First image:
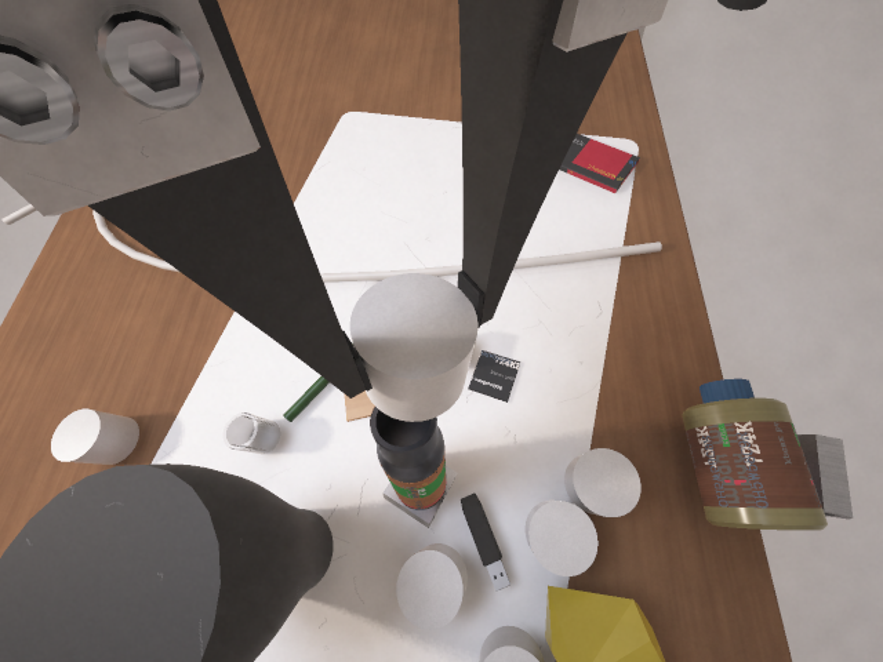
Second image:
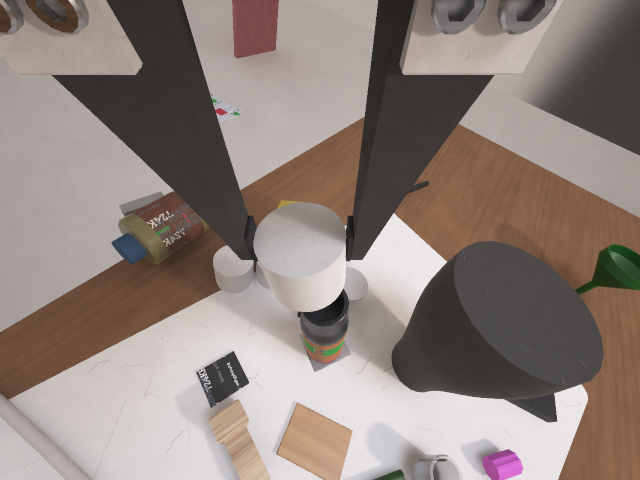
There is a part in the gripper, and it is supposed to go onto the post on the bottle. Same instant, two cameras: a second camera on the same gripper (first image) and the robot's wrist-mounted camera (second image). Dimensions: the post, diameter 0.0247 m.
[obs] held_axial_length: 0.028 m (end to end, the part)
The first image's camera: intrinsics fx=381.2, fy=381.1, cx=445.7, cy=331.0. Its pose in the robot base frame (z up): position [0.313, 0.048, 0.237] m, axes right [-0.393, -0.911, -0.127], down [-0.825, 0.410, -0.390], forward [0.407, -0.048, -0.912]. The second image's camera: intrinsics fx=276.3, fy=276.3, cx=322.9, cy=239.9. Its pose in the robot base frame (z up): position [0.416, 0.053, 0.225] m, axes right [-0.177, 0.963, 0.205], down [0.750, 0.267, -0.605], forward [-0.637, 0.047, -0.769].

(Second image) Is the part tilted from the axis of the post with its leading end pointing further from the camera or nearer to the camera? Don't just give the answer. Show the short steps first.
If it were straight, the part would be seen about 25° from end-on
It's seen about 30° from end-on
Its rear end leans 30 - 25 = 5° further from the camera, so its leading end points nearer to the camera
Final answer: nearer
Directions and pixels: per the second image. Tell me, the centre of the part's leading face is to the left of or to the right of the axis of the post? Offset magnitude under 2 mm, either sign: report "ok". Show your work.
Leading end at (307, 276), post at (324, 301)
Gap along the axis ≈ 29.2 mm
Pushed straight on, it lands at (310, 300)
Its miss has a component of 14.0 px to the left
Scale that way ≈ 1.97 px/mm
Offset = 14.0 / 1.97 = 7.1 mm
Final answer: left
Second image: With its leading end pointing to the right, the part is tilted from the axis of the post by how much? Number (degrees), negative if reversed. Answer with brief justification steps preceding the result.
Leading end at (307, 276)
20 mm back along its center line: (302, 249)
If it were straight, that would be at (305, 252)
The difference has a component of 2.6 px to the left
At about 2.78 px/mm, that's 2.6 / 2.78 = 0.9 mm
Its rear end leans asin(0.9 / 20) = 3° that way, so its leading end points to the right
Final answer: +3
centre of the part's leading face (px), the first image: (414, 372)
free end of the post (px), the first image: (403, 419)
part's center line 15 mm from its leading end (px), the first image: (414, 348)
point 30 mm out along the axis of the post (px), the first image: (393, 381)
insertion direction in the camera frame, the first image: [0.01, 0.57, 0.82]
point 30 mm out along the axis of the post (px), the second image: (324, 276)
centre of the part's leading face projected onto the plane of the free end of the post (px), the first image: (420, 410)
